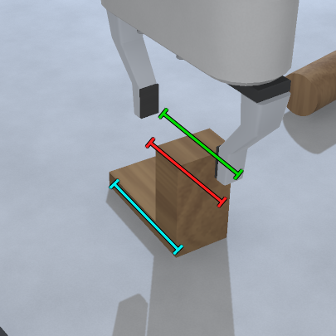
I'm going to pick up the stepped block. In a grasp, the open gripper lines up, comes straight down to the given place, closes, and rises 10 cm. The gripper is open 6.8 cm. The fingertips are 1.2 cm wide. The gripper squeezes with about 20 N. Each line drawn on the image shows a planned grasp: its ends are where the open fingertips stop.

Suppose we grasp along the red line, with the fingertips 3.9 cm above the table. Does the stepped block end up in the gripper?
Yes.
